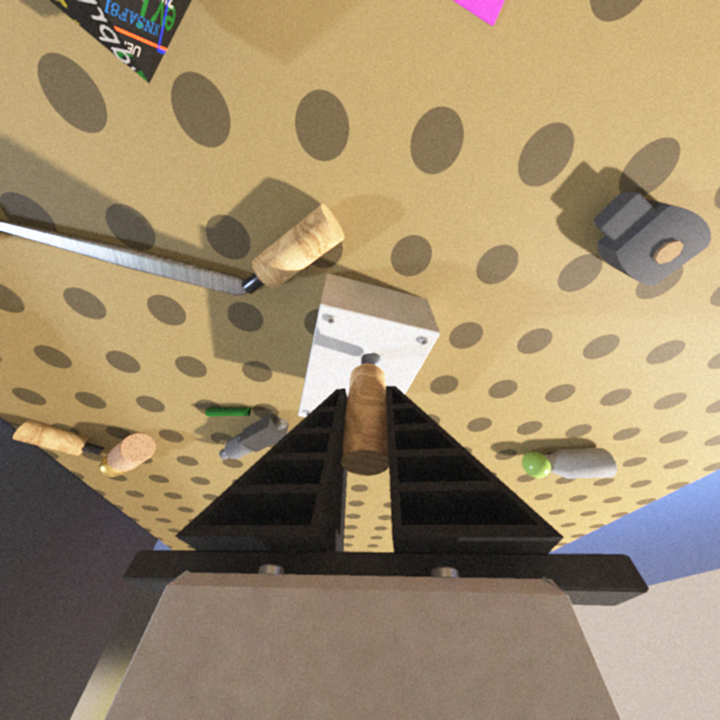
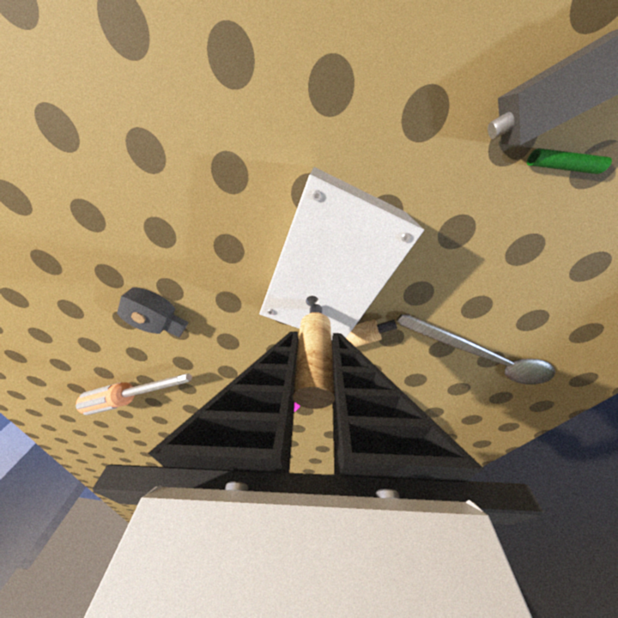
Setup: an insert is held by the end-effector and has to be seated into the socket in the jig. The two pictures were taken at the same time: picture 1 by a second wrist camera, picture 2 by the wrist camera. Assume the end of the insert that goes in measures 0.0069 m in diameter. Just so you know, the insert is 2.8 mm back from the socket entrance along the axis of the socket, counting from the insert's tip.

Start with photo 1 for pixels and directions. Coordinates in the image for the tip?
(368, 358)

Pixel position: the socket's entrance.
(373, 358)

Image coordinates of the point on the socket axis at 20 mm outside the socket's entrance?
(374, 390)

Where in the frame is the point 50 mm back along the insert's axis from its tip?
(365, 458)

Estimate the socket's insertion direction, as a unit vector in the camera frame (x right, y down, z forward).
[0.00, -0.66, 0.75]

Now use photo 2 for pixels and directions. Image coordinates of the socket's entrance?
(312, 301)

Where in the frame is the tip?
(316, 308)

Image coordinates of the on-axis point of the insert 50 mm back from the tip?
(313, 393)

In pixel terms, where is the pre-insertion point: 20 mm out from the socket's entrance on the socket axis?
(309, 325)

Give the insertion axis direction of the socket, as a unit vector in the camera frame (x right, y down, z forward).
[0.07, -0.60, 0.80]

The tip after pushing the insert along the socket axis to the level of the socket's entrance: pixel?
(316, 305)

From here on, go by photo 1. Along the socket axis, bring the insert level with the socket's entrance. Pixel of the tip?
(368, 354)

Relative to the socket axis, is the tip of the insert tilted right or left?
right

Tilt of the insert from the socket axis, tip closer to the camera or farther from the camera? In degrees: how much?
farther, 2 deg

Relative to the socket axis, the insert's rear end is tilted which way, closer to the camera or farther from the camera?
closer

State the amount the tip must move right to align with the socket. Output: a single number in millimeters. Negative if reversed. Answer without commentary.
2.3

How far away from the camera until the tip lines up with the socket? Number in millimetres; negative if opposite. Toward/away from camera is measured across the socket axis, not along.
2.5
